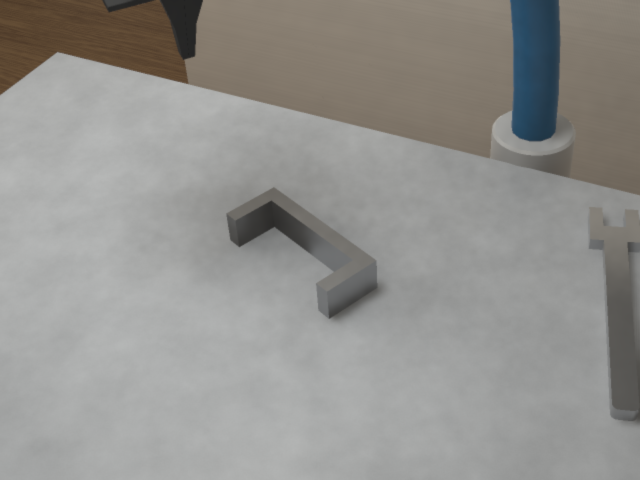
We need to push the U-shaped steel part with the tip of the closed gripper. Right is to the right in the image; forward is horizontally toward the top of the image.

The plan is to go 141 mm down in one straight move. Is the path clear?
Yes
